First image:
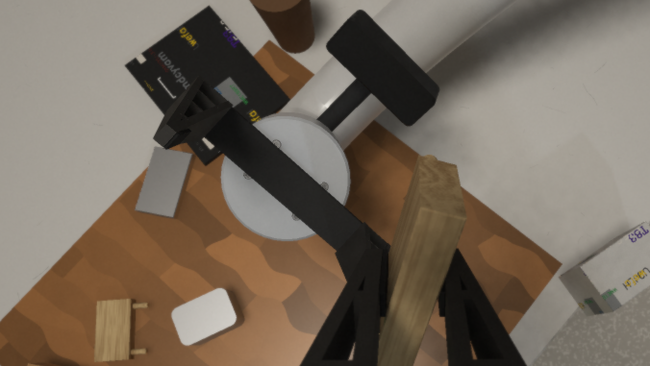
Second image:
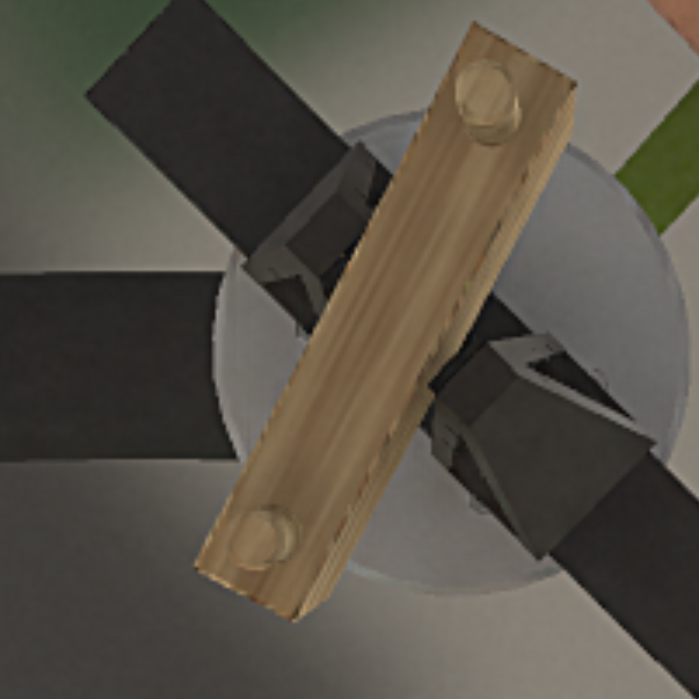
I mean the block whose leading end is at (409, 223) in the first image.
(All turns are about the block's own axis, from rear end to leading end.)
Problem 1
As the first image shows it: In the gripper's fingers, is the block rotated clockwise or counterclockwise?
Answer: clockwise

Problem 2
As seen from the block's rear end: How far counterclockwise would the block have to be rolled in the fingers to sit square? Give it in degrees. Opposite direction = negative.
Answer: 15.9

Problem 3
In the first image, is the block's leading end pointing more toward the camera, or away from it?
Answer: away

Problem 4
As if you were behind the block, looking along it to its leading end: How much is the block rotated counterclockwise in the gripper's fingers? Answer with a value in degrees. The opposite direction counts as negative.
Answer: -15.9
